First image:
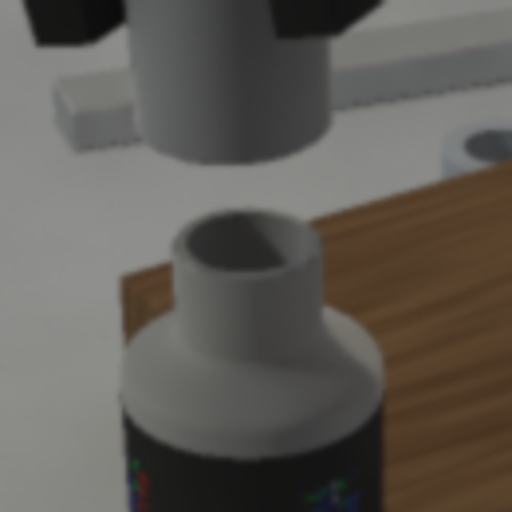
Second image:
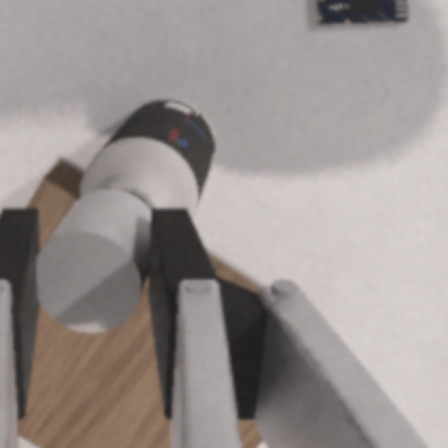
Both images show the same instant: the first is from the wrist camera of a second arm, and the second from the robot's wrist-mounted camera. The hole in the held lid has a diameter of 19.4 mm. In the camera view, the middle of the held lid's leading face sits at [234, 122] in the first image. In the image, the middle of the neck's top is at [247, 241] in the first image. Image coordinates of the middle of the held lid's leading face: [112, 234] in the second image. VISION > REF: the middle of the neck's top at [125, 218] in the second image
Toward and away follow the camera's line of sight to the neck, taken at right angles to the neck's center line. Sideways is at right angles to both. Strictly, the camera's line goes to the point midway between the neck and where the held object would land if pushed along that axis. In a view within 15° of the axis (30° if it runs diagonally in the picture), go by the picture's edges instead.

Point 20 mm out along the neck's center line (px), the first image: [241, 88]
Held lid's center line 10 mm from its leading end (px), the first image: [229, 41]
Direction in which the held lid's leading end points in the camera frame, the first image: [0.02, 0.74, 0.67]
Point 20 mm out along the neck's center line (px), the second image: [109, 246]
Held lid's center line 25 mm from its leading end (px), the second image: [89, 276]
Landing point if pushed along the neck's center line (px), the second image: [125, 211]
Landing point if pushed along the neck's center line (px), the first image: [239, 248]
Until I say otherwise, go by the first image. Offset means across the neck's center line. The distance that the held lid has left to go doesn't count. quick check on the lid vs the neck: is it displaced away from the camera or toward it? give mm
toward the camera, 1.6 mm
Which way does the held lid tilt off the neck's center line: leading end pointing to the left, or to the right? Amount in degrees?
Right, 1°
